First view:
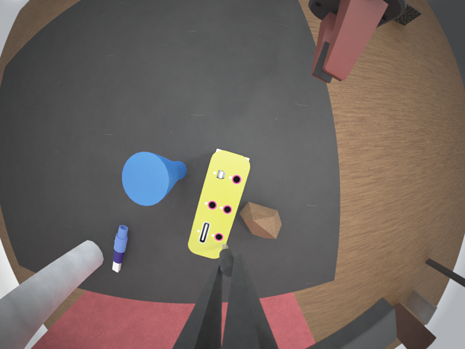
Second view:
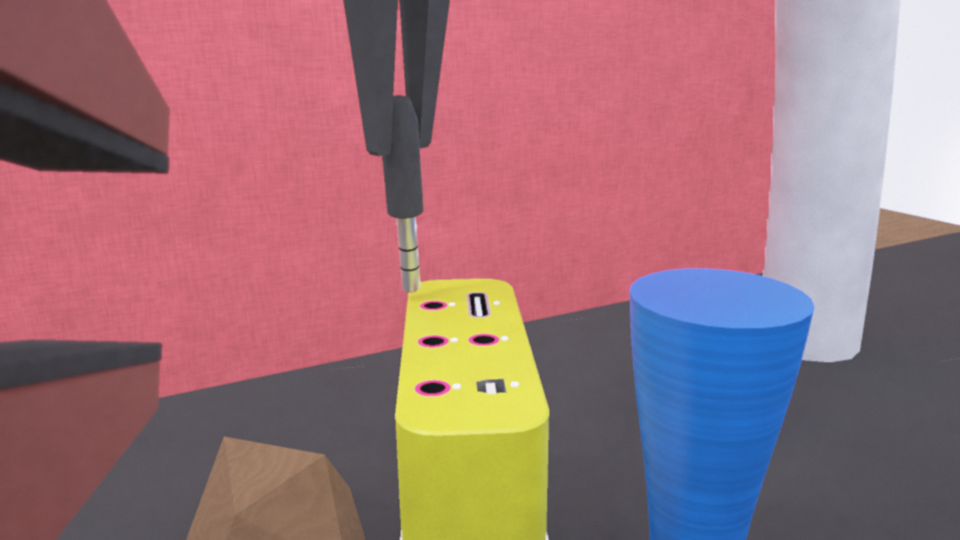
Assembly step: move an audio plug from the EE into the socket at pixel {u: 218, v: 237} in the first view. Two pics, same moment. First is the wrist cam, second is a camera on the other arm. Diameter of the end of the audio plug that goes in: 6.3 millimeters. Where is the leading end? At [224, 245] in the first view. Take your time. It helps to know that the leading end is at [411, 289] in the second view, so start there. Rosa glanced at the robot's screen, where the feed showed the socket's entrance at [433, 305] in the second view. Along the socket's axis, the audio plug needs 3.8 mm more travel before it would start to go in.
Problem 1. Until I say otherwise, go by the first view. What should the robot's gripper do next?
Swing the audio plug's back end 3.5° left and 12.1° away from the camera, pivoting on its leading end. Shift the audio plug 6.2 mm left and 7.5 mm toward the camera. Then guide it straight in.
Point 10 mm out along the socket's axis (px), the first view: [218, 241]
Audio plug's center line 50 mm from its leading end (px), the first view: [227, 263]
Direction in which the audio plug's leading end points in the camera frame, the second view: [0.02, 0.86, 0.51]
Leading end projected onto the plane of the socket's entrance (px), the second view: [411, 299]
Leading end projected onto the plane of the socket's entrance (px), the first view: [224, 244]

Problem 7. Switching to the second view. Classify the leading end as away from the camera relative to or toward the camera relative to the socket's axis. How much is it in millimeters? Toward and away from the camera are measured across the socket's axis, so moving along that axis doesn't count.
Away, 6.4 mm

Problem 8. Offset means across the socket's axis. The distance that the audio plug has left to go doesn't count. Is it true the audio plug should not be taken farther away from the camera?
Yes
